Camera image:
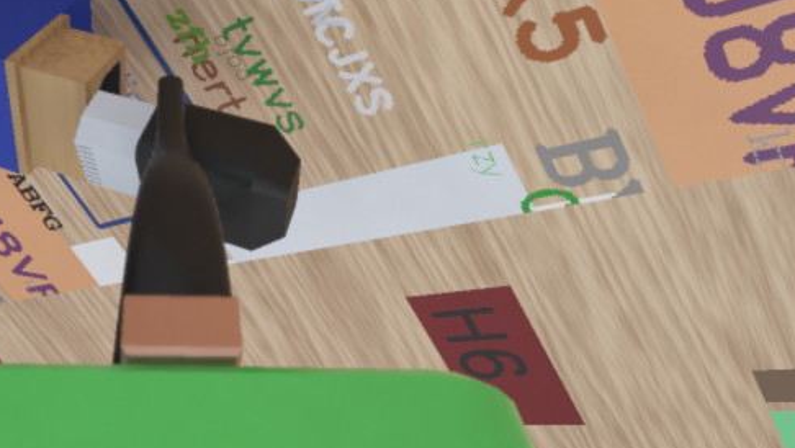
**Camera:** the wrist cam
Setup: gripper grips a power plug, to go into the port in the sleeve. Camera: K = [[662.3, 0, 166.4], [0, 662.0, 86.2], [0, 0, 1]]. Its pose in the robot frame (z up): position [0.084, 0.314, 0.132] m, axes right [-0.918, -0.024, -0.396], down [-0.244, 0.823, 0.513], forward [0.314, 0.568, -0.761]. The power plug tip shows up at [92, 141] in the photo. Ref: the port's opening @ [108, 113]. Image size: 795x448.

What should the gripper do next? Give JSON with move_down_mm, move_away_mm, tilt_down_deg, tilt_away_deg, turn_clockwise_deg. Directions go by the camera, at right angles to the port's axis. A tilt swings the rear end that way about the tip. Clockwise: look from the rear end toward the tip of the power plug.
{"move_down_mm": -6.9, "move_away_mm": 6.9, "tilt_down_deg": 1, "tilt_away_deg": 1, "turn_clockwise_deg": 15}
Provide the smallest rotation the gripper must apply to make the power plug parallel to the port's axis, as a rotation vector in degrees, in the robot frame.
[0, 0, -1]
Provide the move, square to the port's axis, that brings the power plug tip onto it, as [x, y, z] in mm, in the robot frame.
[0.0, -0.5, -9.7]
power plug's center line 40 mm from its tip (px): [272, 193]
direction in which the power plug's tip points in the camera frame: [-0.92, -0.23, 0.32]
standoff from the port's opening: 1.4 mm
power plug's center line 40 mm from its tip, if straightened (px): [271, 195]
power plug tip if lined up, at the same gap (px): [113, 114]
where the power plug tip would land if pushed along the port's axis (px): [87, 139]
